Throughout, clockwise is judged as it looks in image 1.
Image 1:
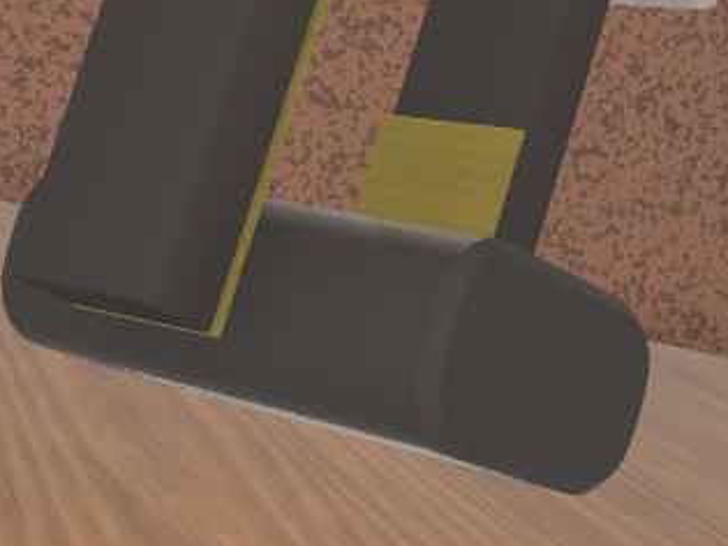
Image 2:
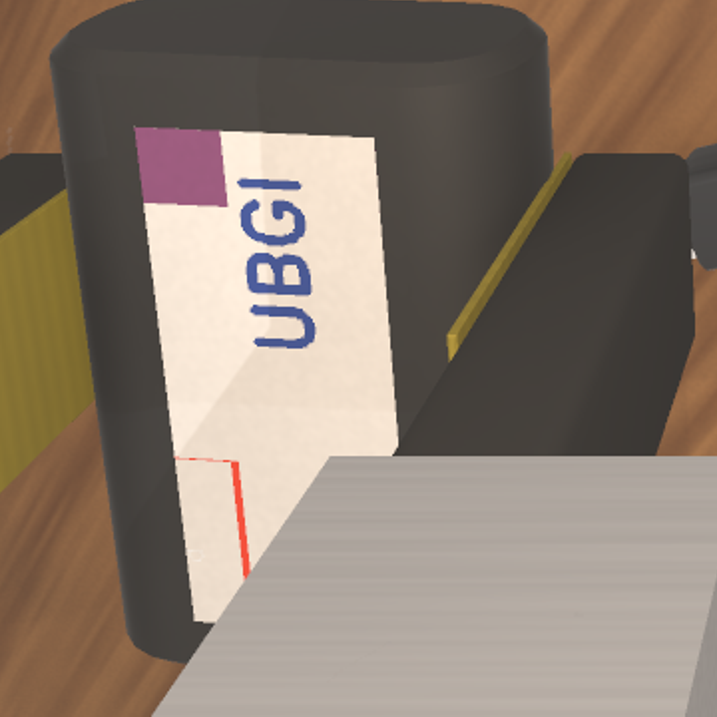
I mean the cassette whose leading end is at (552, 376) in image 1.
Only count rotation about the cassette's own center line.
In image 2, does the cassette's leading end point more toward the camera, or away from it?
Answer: away
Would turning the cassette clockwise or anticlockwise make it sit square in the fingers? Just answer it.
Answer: clockwise
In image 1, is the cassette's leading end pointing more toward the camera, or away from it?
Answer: toward
